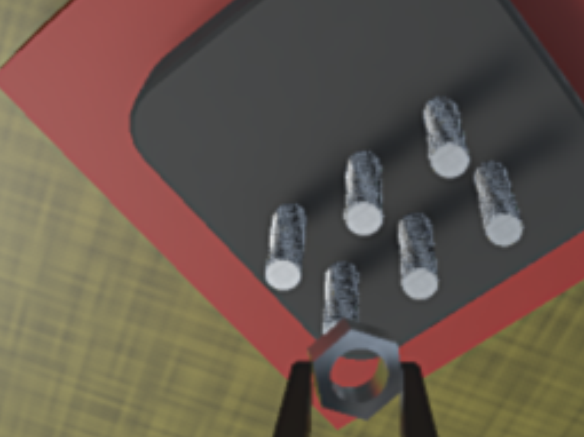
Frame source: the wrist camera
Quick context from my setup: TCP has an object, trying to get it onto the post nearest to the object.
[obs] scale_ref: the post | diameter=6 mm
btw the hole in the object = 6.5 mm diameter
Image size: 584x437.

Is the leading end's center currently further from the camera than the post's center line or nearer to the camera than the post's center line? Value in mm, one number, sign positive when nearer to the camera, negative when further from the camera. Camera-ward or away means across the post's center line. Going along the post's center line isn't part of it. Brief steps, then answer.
Leading end at (351, 361), post at (364, 219)
Gap along the axis ≈ 44.7 mm
Pushed straight on, it lands at (353, 193)
Its miss has a component of 26.3 px nearer to the camera
Scale that way ≈ 5.79 px/mm
Offset = 26.3 / 5.79 = 4.5 mm
Final answer: 4.5
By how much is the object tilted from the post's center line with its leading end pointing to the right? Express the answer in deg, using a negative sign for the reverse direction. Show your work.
Leading end at (351, 361)
10 mm back along its center line: (367, 391)
If it were straight, that would be at (350, 414)
The difference has a component of 17.0 px to the right
At about 9.29 px/mm, that's 17.0 / 9.29 = 1.8 mm
Its rear end leans asin(1.8 / 10) = 10° that way, so its leading end points to the left
Final answer: -10
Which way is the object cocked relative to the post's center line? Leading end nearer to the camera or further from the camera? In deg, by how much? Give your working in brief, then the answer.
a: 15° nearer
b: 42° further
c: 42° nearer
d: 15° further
Leading end at (351, 361)
10 mm back along its center line: (367, 391)
If it were straight, that would be at (350, 414)
The difference has a component of 19.5 px nearer to the camera
At about 7.37 px/mm, that's 19.5 / 7.37 = 2.6 mm
Its rear end leans asin(2.6 / 10) = 15° that way, so its leading end points further from the camera
Final answer: d
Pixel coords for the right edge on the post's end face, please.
(382, 219)
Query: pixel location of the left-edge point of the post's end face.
(345, 219)
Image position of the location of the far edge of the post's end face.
(363, 235)
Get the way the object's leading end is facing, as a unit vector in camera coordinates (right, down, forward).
[-0.17, -0.31, 0.93]
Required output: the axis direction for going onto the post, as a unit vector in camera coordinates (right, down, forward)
[0.01, -0.56, 0.83]
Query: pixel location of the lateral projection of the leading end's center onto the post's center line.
(365, 392)
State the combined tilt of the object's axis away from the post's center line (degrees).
19
